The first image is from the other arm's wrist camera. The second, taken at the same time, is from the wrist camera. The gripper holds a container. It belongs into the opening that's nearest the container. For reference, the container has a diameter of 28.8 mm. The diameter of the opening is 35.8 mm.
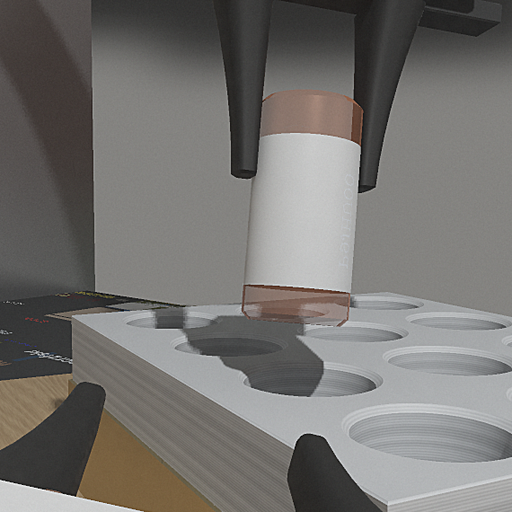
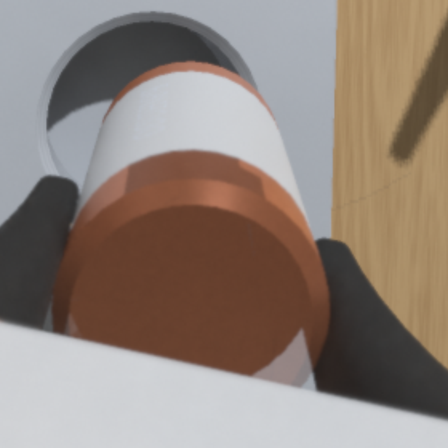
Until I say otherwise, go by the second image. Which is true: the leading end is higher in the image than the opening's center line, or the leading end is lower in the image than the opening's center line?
lower
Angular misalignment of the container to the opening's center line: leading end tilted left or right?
right
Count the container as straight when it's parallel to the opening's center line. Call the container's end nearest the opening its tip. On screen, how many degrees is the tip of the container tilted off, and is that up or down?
6°, up
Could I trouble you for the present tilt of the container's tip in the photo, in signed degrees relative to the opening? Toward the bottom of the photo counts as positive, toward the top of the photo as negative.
-6°
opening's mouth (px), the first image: (309, 377)
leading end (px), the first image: (293, 322)
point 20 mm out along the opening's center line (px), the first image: (310, 304)
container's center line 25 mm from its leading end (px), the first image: (300, 230)
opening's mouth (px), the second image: (151, 125)
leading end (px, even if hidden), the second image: (189, 147)
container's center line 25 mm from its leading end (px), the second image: (189, 201)
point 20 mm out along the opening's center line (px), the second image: (166, 145)
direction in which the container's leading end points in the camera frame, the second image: [-0.03, -0.16, 0.99]
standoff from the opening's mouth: 15 mm
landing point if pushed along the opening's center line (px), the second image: (175, 132)
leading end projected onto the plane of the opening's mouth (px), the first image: (293, 377)
